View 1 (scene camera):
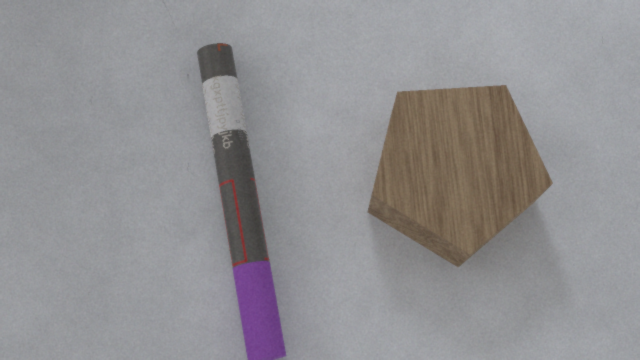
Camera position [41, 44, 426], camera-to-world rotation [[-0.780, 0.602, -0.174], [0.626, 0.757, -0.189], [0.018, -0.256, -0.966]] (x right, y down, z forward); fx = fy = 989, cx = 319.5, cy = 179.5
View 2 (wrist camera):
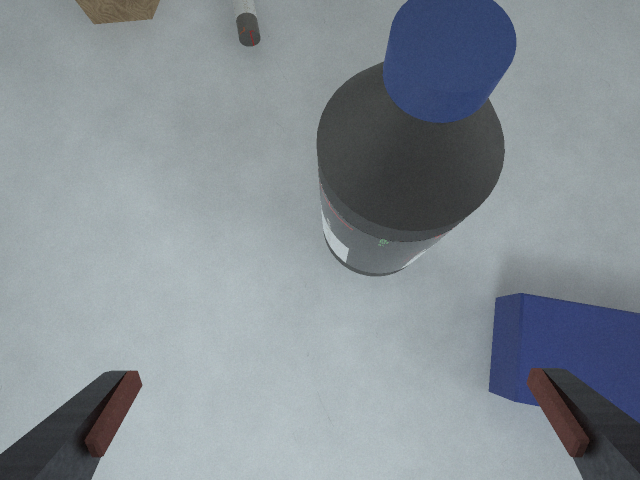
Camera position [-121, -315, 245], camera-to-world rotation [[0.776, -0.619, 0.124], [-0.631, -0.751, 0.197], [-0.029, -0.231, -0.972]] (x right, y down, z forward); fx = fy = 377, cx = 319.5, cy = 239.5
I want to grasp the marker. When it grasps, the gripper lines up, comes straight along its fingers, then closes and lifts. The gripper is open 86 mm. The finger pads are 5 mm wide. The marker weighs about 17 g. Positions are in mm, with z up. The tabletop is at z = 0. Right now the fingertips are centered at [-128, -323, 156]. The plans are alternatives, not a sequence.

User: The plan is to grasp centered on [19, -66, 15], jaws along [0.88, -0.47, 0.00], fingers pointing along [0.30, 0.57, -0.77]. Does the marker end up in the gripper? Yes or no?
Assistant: No

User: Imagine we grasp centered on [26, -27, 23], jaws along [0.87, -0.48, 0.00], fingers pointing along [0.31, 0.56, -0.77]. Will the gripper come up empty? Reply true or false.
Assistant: true

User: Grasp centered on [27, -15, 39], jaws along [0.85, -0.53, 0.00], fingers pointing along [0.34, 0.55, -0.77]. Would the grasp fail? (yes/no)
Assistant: yes

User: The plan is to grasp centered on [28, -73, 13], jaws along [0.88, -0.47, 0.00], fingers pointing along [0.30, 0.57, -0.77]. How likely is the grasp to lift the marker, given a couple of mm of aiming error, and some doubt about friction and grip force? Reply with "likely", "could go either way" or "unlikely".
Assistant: could go either way

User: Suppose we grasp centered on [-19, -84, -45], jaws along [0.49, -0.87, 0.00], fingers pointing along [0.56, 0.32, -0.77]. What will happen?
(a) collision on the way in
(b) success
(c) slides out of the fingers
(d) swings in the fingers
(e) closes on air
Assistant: a
